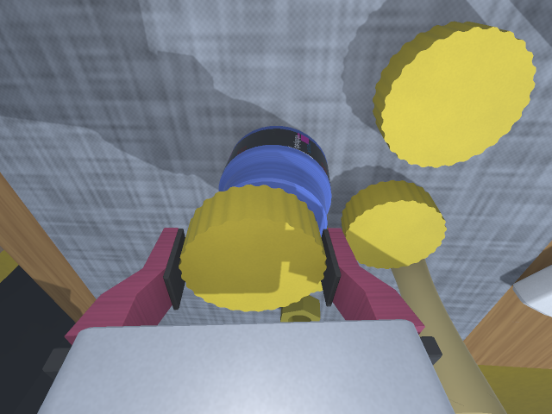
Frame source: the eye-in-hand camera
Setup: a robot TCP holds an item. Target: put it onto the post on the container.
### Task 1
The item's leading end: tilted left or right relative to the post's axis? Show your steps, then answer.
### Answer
Leading end at [254, 237]
10 mm back along its center line: [254, 254]
If it were straight, that would be at [251, 254]
The difference has a component of 3.2 px right
At about 2.4 px/mm, that's 3.2 / 2.4 = 1.3 mm
Its back end leans asin(1.3 / 10) = 7° that way, so its leading end points left
=> left
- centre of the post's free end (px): [270, 226]
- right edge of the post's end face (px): [323, 235]
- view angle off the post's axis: 43 degrees
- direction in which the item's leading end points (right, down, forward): [-0.06, -0.63, 0.78]
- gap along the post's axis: 6.9 mm
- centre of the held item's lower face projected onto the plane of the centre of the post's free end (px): [256, 226]
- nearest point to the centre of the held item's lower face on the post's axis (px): [269, 237]
